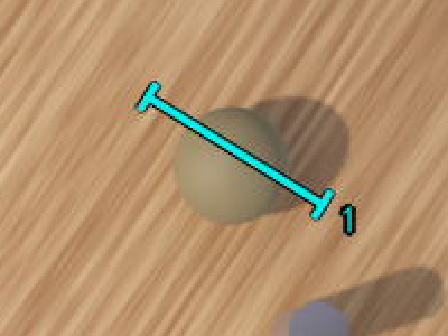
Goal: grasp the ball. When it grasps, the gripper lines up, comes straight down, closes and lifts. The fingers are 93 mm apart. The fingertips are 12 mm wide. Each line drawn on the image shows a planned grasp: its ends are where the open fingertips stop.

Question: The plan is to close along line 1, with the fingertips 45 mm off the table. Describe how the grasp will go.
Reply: It slips out of the fingers as they lift.
